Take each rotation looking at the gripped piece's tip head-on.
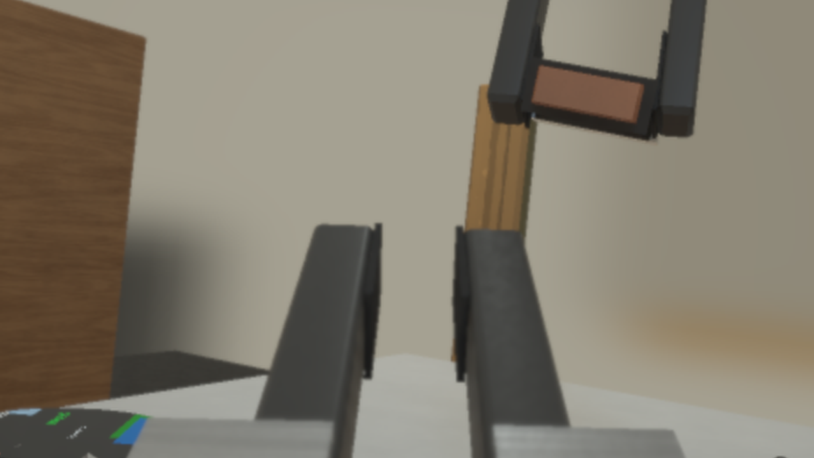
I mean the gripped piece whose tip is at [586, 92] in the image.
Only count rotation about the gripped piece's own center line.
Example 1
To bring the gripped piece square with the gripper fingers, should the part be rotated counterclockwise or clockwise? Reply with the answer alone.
counterclockwise
